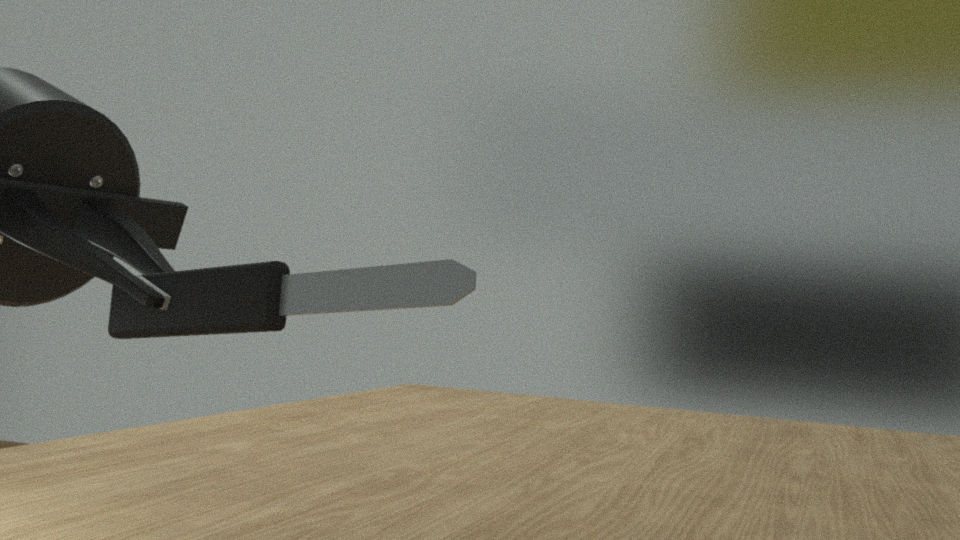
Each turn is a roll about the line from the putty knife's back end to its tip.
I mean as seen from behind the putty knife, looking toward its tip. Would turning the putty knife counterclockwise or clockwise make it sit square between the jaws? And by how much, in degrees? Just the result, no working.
clockwise, 6°
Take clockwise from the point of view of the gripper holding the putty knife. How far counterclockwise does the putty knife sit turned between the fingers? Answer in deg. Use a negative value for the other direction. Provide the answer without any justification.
6
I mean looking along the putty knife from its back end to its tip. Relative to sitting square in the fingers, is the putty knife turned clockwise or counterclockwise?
counterclockwise
